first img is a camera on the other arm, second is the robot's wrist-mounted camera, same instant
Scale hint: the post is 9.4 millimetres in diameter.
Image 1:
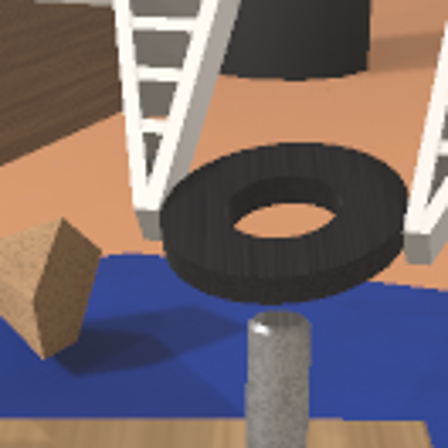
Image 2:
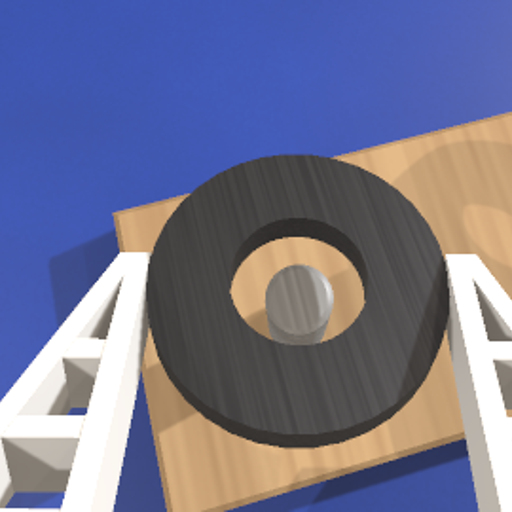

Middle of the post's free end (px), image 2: (299, 297)
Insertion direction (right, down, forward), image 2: [-0.02, 0.41, 0.91]

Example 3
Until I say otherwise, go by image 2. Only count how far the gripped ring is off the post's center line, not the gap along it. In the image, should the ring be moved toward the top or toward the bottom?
Top

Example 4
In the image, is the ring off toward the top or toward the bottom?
Bottom
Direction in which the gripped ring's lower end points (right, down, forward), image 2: [-0.05, 0.66, 0.75]
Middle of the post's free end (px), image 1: (279, 318)

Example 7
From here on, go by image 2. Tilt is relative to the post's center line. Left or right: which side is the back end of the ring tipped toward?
Right

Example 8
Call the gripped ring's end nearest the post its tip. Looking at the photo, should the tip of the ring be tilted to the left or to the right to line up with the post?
To the right.
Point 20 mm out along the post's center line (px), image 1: (281, 184)
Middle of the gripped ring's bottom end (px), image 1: (285, 234)
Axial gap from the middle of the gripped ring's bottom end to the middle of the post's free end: 1.2 cm

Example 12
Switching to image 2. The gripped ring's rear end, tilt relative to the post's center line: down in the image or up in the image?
Up
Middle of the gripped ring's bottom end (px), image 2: (297, 296)
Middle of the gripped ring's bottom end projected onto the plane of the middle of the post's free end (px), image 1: (284, 315)
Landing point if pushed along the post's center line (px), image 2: (296, 311)
